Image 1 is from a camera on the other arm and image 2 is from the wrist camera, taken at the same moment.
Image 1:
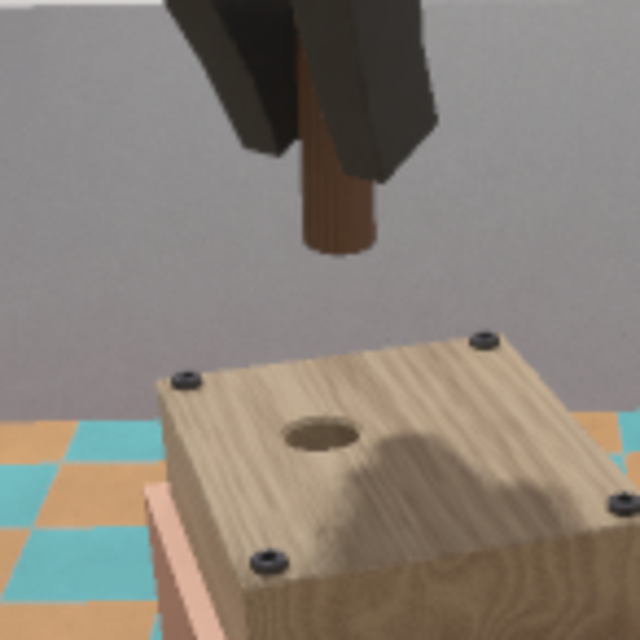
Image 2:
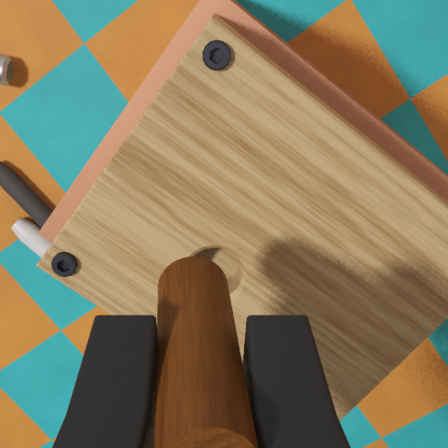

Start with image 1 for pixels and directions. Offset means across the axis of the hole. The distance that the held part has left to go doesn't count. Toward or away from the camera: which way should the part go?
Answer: Toward the camera
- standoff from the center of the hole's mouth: 33.3 mm
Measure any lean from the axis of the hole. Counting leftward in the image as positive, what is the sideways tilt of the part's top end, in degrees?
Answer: -2°
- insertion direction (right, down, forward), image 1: [0.01, 0.86, 0.51]
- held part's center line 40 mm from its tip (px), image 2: [204, 431]
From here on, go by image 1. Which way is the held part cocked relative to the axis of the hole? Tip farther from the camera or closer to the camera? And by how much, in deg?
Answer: farther, 6°
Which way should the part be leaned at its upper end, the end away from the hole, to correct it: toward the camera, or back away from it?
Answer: Back away from it
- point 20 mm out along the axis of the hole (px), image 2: [212, 313]
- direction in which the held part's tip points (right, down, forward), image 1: [-0.03, 0.81, 0.59]
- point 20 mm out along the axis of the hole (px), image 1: [314, 333]
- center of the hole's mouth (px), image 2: [214, 275]
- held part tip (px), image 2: [192, 287]
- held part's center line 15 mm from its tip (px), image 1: [337, 162]
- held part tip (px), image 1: [339, 240]
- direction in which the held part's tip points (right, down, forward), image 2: [-0.05, -0.43, 0.90]
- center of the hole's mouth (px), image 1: [321, 432]
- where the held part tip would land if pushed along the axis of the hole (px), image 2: [200, 227]
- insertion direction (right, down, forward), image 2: [0.04, -0.38, 0.92]
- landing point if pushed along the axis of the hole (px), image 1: [349, 405]
